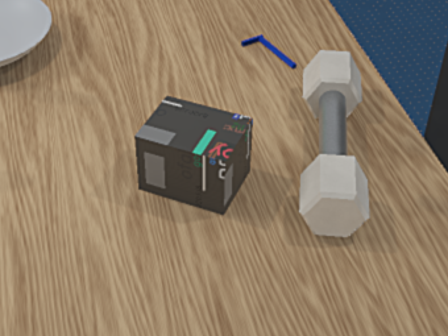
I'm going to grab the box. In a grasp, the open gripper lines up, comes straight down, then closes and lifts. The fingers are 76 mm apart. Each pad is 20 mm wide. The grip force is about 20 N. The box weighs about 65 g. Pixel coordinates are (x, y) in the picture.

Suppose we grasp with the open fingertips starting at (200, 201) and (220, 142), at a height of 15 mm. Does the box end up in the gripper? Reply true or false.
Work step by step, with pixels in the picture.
Way in: clear.
The fingers overlap it by 42 mm from their tips.
Width at the pads: 62 mm
Once gripped, the pads press on it about 10° from head-on.
Weight: about 65 g
Center of mass: (194, 154), 14 mm horizontally from the middle of where it's gripped
The pads can hold that.
Answer: true
